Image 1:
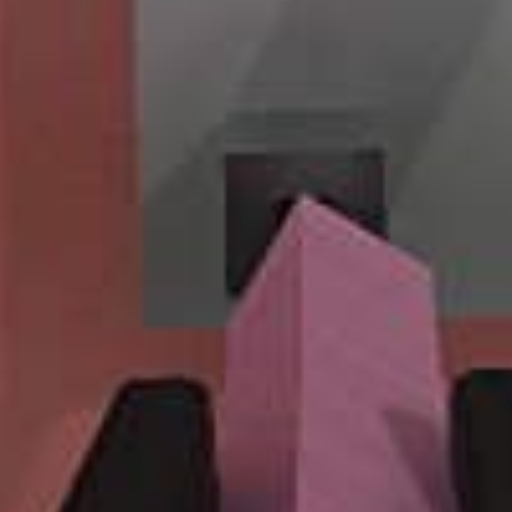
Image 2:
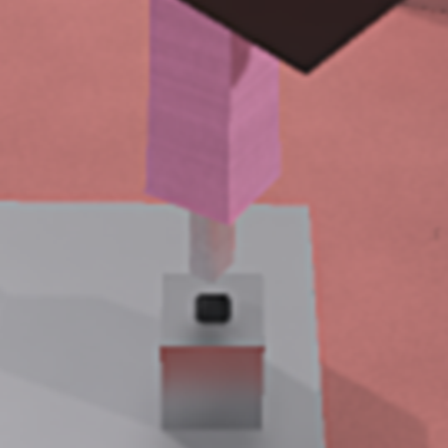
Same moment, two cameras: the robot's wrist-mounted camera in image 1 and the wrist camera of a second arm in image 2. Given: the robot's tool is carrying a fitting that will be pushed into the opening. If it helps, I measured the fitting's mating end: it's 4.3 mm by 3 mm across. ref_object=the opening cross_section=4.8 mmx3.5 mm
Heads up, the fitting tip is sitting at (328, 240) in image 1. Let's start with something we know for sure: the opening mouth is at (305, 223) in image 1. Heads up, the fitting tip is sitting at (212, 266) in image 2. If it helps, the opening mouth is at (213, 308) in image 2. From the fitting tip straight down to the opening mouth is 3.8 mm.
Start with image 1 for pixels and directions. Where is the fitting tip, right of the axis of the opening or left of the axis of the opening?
right

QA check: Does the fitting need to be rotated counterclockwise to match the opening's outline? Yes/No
Yes

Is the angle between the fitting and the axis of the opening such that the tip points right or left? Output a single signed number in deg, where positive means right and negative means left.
1
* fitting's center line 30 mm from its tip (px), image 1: (333, 464)
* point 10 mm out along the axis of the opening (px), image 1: (308, 278)
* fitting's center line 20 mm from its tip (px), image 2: (214, 88)
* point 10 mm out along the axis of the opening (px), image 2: (214, 222)
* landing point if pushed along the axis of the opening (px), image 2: (211, 298)
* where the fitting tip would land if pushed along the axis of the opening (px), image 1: (326, 220)
